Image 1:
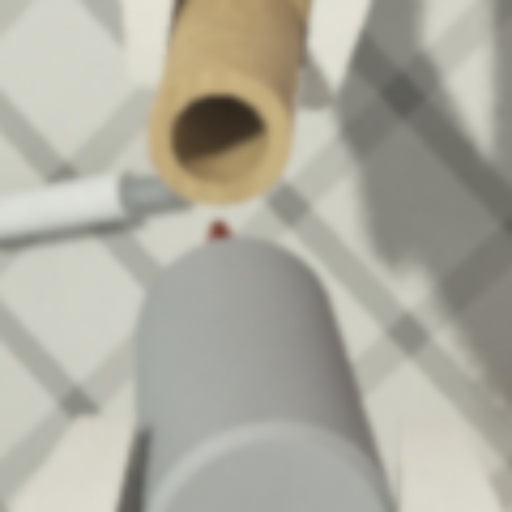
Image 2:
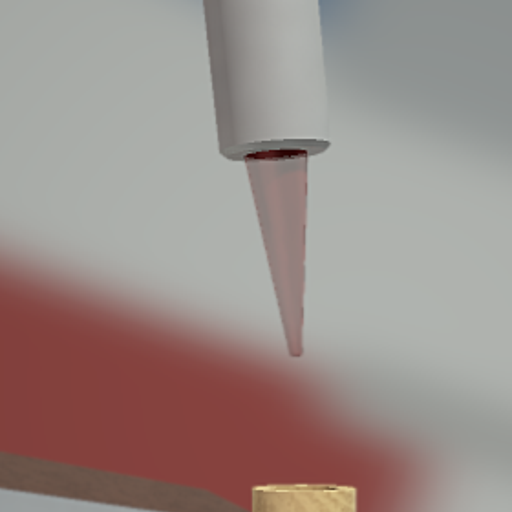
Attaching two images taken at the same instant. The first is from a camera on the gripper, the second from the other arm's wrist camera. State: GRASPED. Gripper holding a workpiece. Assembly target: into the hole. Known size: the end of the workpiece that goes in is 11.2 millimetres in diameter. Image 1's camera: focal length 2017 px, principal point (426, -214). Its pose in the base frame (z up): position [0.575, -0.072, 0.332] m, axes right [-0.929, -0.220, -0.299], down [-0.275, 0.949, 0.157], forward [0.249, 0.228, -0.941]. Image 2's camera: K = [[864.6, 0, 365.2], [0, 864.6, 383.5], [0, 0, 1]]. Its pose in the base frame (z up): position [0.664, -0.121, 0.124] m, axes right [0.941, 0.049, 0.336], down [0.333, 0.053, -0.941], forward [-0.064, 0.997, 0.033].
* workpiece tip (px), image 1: (218, 228)
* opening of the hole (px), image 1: (219, 139)
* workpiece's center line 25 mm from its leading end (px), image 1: (229, 298)
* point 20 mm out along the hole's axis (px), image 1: (205, 209)
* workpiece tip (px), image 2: (296, 356)
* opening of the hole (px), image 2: (304, 488)
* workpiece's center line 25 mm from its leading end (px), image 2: (282, 215)
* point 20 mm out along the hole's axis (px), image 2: (305, 376)
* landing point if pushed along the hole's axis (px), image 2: (294, 488)
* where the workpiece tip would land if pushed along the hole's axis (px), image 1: (233, 143)

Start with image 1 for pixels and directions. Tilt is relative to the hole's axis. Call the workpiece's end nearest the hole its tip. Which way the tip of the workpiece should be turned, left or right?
It should be turned to the right.

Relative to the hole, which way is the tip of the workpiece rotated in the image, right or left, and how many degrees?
Left, 5 degrees

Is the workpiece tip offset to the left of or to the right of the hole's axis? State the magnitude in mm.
right, 2 mm

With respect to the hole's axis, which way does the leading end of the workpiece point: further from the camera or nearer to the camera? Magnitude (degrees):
further, 11°

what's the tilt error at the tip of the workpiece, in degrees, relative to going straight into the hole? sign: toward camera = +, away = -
-11°
